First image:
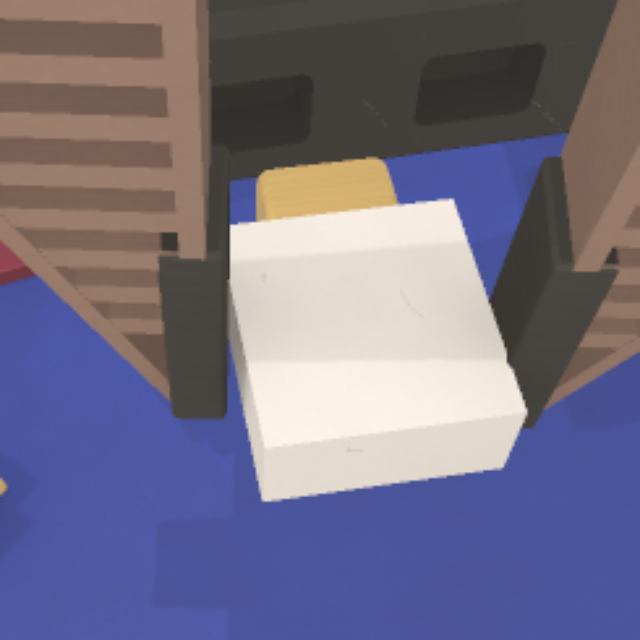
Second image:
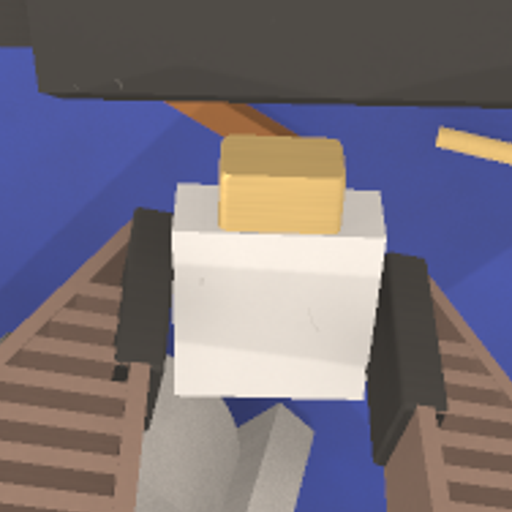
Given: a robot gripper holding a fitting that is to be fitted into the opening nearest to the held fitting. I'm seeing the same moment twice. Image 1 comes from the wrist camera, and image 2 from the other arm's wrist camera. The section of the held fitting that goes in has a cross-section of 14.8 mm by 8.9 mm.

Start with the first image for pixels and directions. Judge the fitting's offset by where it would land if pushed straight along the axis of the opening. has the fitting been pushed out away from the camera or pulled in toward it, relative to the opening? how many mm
pushed out away from the camera, 1.8 mm
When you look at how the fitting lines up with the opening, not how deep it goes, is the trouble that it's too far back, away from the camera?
Yes
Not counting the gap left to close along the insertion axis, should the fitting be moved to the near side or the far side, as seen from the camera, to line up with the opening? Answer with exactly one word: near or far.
near
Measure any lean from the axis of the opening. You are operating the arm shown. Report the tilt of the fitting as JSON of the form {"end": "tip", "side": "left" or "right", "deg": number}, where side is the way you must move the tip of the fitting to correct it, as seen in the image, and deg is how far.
{"end": "tip", "side": "left", "deg": 2}
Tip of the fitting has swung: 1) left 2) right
2
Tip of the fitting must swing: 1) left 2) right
1
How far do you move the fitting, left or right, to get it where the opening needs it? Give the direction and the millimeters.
5.0 mm left
